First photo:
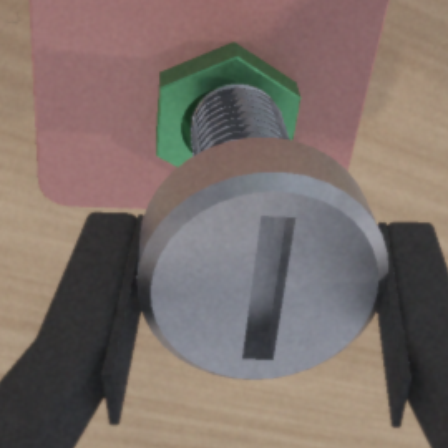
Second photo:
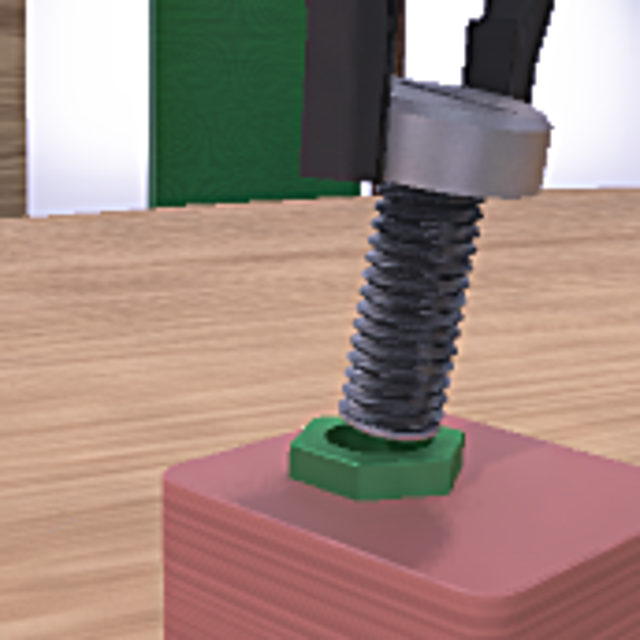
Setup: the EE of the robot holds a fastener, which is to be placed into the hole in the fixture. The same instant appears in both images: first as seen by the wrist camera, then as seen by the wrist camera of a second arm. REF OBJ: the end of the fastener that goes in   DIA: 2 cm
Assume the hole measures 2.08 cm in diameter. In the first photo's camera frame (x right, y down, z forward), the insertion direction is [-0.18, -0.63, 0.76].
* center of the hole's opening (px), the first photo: [228, 128]
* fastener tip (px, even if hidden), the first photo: [237, 124]
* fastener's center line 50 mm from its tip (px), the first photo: [259, 248]
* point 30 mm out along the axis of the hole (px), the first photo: [240, 211]
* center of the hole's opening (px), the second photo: [379, 436]
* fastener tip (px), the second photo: [389, 421]
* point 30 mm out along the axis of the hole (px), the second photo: [384, 282]
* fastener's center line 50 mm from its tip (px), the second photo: [437, 161]
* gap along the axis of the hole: 4.0 mm
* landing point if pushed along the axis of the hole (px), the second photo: [388, 442]
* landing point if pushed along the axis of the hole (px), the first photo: [235, 115]

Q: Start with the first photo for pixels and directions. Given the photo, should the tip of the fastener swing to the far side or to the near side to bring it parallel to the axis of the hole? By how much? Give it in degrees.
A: near side, 9 deg

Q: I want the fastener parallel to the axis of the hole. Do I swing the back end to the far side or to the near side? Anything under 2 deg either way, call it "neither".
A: far side

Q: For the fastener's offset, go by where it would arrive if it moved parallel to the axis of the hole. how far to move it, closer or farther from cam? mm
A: farther, 3.1 mm
